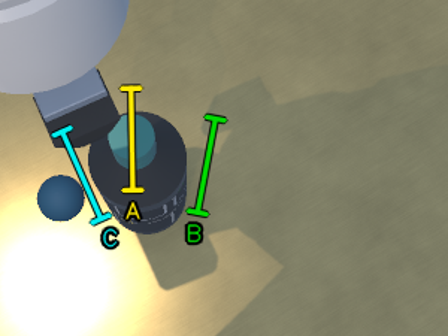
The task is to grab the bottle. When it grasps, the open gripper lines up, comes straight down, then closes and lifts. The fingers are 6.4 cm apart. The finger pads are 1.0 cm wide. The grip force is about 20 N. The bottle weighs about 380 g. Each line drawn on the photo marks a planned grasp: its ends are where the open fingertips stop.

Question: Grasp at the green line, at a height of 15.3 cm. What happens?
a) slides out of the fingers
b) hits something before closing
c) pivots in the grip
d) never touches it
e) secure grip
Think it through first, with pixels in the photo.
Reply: Open fingertips: (197, 212) and (215, 118)
Way in: clear.
Between the pads: nothing. They close 2.2 cm to the side of it.
Answer: d
